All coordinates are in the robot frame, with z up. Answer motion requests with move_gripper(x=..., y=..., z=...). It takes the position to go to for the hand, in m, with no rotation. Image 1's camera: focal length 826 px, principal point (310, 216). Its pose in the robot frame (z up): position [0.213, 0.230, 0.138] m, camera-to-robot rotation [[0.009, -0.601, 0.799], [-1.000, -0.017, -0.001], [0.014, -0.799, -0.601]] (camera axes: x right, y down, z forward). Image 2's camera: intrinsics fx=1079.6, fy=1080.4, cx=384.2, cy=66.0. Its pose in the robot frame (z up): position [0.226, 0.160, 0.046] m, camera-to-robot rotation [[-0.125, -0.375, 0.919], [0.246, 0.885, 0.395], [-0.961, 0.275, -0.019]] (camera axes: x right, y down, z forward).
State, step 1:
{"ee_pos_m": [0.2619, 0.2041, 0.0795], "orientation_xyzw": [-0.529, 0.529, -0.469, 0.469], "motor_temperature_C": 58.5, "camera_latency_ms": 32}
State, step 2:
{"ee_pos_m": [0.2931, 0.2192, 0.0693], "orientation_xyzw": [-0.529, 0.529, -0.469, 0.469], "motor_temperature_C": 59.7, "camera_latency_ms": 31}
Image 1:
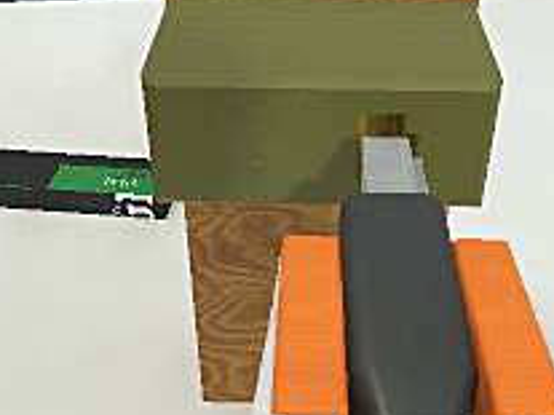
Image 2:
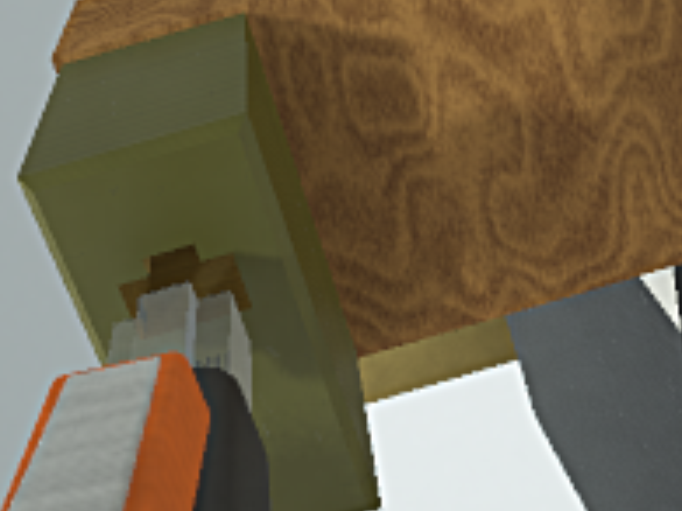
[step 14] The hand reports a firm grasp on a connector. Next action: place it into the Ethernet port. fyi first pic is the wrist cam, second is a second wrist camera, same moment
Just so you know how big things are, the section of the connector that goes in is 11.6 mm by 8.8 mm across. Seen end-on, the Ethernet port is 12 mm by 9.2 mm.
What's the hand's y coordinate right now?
0.2192
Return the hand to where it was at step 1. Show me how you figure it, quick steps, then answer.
Now at [0.2931, 0.2192, 0.0693]
Move by [-0.0312, -0.0151, 0.0102]
x: 0.2931 - 0.0312 = 0.2619
y: 0.2192 - 0.0151 = 0.2041
z: 0.0693 + 0.0102 = 0.0795
=> move_gripper(x=0.2619, y=0.2041, z=0.0795)
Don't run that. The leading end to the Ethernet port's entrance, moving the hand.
move_gripper(x=0.2992, y=0.2192, z=0.0693)
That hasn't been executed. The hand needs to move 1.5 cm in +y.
move_gripper(x=0.2931, y=0.2342, z=0.0693)
